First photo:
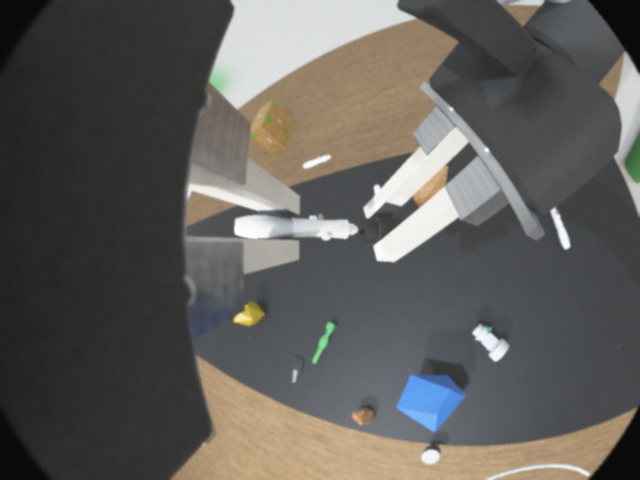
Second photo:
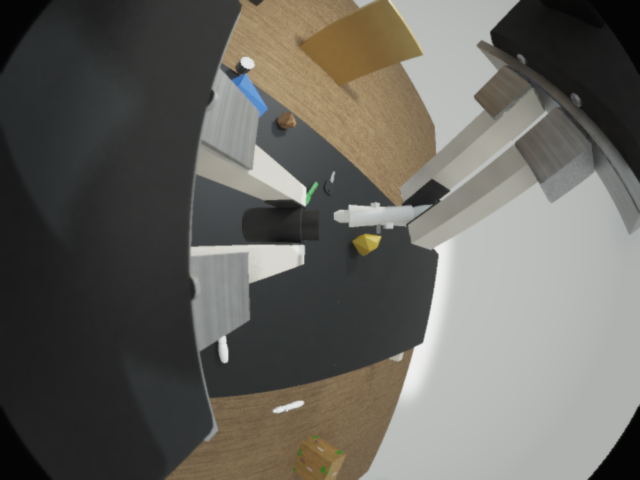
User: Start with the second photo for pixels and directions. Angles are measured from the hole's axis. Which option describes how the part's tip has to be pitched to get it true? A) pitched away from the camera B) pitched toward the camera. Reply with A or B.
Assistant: B
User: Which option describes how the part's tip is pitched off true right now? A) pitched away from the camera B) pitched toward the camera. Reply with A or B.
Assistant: A
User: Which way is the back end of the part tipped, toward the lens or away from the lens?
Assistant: Toward the lens
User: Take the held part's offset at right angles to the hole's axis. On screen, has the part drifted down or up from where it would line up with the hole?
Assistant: Up
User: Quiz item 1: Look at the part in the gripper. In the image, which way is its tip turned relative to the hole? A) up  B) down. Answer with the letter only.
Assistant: B
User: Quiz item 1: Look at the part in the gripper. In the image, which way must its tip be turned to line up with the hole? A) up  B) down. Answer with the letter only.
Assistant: A
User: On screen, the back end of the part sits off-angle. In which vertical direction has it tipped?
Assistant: Up
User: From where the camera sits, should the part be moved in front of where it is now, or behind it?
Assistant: behind
